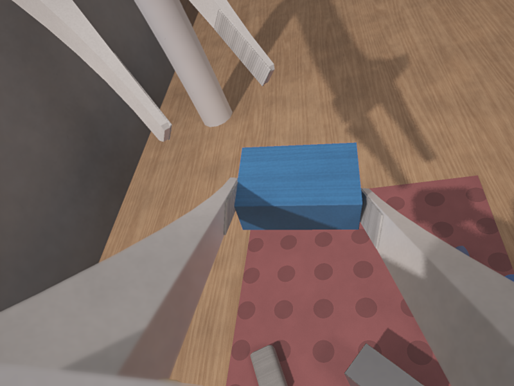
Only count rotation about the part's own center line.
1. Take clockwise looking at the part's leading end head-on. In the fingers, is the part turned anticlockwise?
no
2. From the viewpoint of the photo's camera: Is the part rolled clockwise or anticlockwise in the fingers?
anticlockwise
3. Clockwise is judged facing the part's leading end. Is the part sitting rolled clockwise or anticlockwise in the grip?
clockwise
